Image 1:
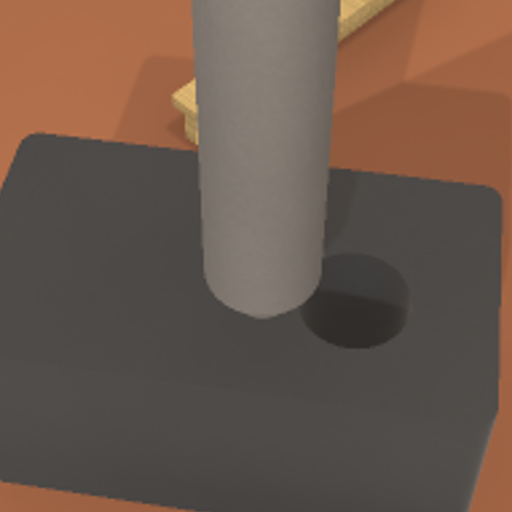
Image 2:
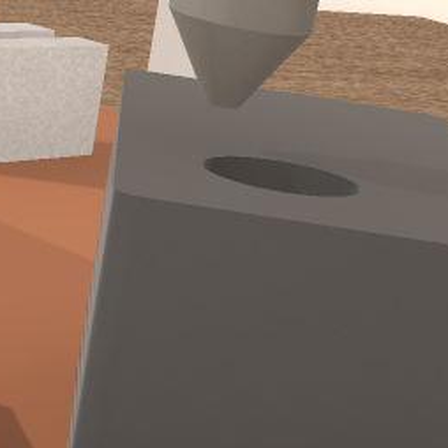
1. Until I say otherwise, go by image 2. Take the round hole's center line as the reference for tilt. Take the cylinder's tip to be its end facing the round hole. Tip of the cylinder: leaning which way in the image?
Left

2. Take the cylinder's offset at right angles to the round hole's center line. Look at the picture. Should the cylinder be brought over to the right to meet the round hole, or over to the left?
right

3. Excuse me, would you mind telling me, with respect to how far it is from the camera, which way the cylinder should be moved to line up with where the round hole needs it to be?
Nearer the camera

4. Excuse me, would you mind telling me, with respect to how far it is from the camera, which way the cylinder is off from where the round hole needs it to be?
Too far from the camera
